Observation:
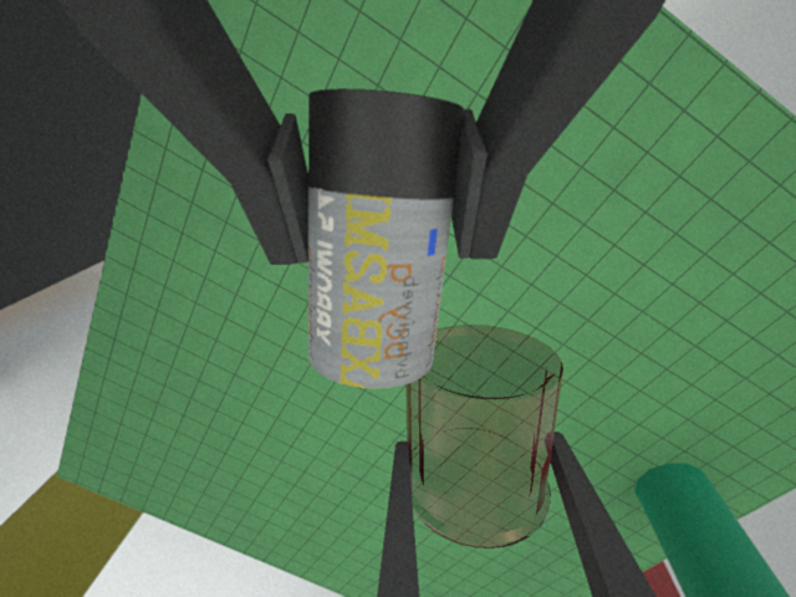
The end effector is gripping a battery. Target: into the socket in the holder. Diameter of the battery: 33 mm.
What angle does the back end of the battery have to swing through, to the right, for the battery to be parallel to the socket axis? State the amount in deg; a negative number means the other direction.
-6.0
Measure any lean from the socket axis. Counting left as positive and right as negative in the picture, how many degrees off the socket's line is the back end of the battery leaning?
-6.0°
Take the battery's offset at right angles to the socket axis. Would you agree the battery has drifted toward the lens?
Yes
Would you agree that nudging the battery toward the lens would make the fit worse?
Yes
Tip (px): [371, 354]
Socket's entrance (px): [481, 355]
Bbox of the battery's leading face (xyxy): [308, 328, 432, 389]
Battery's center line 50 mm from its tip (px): [383, 156]
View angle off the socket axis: 61.4°
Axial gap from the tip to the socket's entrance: 2 mm
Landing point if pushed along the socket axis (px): [371, 360]
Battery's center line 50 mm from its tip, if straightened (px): [360, 156]
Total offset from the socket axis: 30 mm
